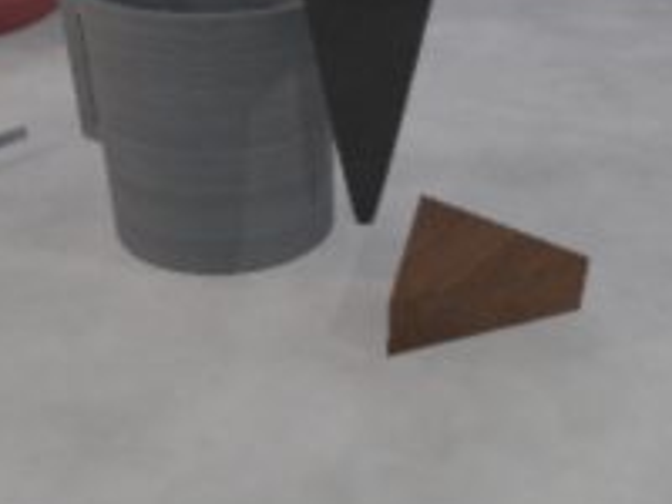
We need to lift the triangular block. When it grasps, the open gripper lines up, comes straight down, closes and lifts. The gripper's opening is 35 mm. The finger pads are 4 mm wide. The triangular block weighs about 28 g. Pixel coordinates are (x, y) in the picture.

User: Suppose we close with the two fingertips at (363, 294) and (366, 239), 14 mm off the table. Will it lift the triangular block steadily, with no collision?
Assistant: No.
